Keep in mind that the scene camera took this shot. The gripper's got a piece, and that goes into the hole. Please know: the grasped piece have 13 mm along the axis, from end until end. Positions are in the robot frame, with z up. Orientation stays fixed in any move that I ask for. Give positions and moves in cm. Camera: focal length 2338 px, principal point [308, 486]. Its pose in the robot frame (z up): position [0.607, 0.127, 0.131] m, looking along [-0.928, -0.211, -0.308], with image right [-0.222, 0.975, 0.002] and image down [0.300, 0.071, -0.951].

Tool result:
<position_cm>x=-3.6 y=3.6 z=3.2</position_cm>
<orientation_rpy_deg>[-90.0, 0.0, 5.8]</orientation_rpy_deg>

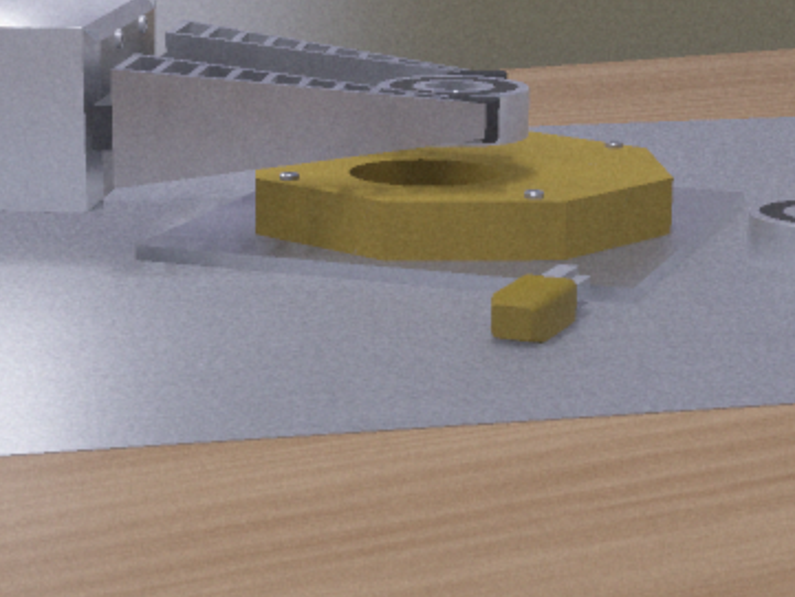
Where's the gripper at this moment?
x=-3.6 y=3.6 z=3.2

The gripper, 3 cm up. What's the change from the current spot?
x=0.0 y=0.0 z=3.0
